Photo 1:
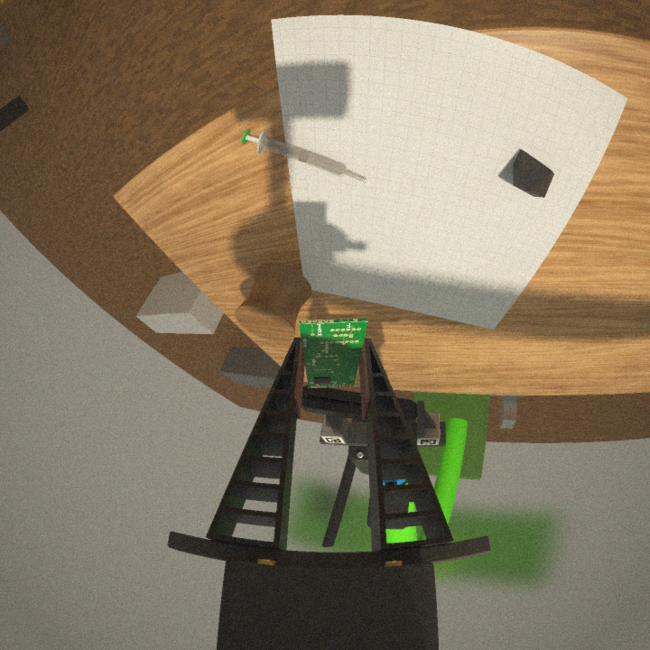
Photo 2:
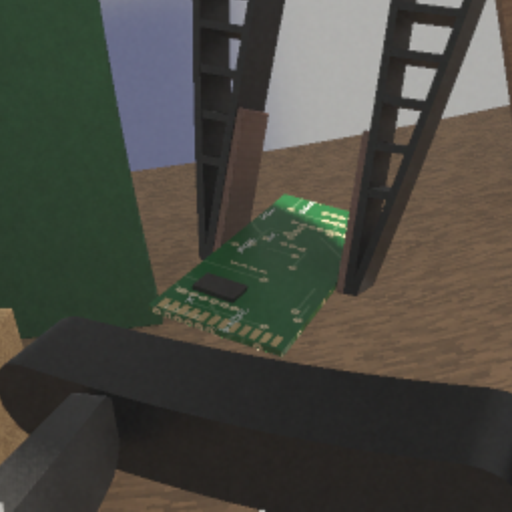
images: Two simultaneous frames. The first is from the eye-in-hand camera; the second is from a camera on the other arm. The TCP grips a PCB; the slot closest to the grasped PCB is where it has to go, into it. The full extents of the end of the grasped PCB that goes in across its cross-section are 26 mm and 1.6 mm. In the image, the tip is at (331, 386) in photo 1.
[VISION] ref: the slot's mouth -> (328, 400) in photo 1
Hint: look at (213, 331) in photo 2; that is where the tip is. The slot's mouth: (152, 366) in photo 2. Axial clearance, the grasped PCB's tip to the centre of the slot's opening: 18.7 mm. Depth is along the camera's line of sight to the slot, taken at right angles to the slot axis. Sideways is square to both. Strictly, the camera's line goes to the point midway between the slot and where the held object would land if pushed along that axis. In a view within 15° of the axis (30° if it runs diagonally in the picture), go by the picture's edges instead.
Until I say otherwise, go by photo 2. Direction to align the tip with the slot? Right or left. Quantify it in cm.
left, 0.32 cm

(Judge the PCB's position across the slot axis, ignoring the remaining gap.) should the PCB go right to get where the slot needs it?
no

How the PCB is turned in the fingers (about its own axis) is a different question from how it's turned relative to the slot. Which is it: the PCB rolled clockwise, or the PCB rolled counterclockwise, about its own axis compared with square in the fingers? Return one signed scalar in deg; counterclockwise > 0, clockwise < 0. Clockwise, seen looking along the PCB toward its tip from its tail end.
4

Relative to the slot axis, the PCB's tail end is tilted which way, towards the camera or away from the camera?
away

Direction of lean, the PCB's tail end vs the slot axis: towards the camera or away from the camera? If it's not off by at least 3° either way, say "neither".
away

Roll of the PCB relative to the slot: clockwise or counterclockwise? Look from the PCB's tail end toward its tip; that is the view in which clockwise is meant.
counterclockwise

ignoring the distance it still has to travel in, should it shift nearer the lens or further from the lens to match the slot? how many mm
nearer the lens, 3.4 mm
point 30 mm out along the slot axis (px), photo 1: (330, 389)
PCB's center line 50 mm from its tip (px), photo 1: (332, 344)
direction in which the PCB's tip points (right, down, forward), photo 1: [0.00, 0.54, 0.84]
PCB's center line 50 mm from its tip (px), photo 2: (308, 235)
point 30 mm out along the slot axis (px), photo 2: (238, 278)
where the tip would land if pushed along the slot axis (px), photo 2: (158, 389)
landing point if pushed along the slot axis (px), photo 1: (329, 393)

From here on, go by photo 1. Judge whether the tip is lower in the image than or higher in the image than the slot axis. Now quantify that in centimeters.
higher, 0.46 cm

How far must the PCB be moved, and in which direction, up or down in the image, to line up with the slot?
4.6 mm down
